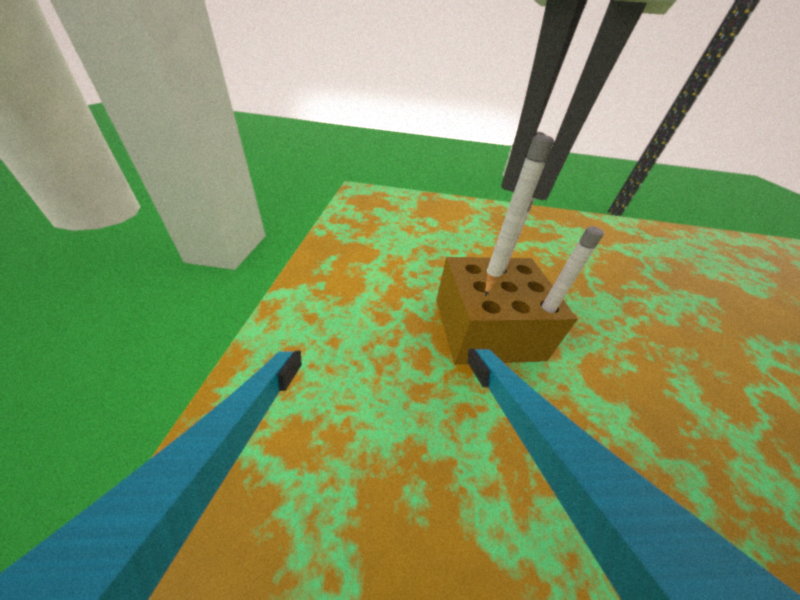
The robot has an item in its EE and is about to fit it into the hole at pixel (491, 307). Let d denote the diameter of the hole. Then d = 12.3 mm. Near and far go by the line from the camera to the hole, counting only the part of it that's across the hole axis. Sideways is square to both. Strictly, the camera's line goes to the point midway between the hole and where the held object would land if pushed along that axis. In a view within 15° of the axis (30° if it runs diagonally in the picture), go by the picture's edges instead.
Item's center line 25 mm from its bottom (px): x=496, y=265
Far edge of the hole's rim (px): x=493, y=301
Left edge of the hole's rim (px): x=482, y=303
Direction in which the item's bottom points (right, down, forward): [-0.07, 0.73, 0.68]
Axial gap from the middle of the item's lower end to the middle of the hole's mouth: 3.5 mm
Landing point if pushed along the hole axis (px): x=483, y=300
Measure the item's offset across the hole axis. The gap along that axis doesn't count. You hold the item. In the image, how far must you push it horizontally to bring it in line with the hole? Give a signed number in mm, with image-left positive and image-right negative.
-6.0 mm
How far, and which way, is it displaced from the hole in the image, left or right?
6.0 mm left
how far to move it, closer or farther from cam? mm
closer, 4.2 mm
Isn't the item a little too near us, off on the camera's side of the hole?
No
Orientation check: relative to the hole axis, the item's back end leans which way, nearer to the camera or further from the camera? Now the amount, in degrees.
1° nearer
